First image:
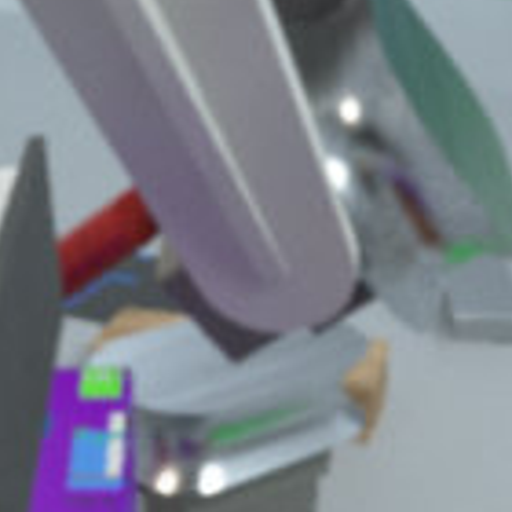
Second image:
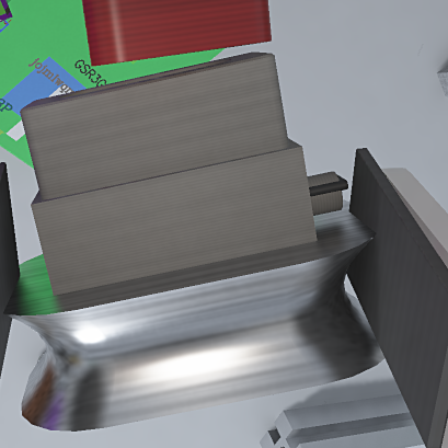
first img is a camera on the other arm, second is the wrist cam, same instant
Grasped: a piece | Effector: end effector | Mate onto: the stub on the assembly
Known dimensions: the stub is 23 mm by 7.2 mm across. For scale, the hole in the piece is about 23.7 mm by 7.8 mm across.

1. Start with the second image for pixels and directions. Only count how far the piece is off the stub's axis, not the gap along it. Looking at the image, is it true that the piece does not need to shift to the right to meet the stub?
No
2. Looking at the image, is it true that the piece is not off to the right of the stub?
Yes
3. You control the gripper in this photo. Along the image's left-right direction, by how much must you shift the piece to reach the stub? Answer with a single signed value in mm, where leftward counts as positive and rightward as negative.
-5 mm
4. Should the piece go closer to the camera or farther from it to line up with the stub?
Closer
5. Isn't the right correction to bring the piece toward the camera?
Yes
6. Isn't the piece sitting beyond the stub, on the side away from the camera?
Yes
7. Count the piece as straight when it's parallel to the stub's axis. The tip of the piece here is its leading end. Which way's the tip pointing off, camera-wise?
Toward the camera.
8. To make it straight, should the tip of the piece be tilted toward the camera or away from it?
The tip should be tilted 2° away from the camera.
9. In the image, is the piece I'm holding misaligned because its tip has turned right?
No
